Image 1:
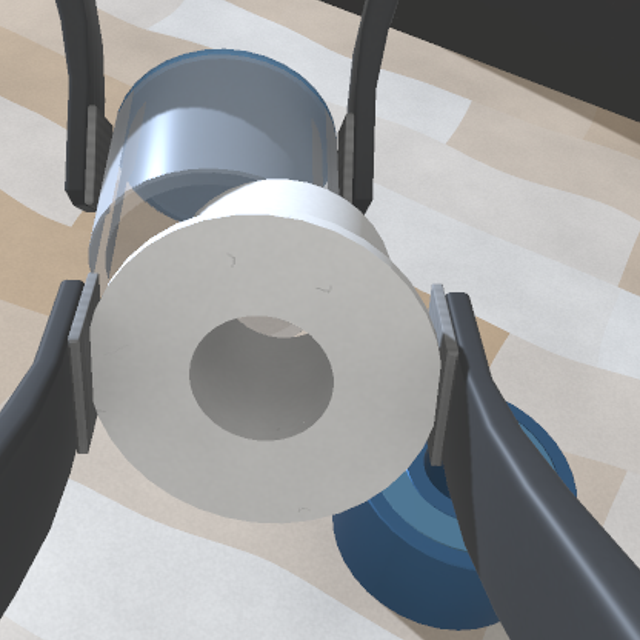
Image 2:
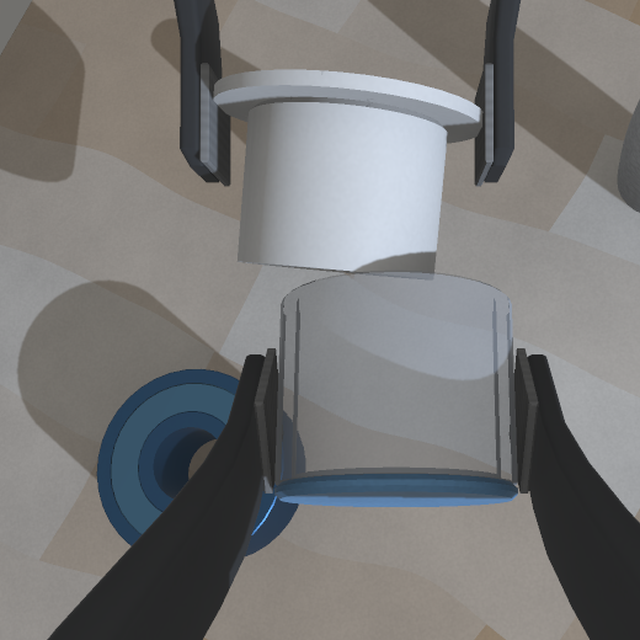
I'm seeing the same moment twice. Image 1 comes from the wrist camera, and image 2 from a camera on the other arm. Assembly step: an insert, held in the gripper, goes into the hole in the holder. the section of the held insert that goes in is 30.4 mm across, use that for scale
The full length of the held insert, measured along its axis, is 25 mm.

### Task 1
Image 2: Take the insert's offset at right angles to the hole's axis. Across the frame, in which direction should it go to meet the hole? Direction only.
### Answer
right
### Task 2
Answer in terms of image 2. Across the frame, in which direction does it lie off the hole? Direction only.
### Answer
left
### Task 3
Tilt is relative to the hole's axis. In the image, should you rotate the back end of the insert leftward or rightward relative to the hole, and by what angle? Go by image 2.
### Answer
Leftward, 4.6°
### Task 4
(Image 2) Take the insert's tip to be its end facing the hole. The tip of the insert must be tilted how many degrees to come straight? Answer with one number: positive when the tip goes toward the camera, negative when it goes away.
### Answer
+18.5°
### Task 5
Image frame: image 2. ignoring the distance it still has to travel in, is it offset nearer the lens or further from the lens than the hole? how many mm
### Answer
nearer the lens, 2.3 mm
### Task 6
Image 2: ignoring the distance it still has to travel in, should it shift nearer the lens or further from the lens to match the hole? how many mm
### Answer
further from the lens, 2.3 mm
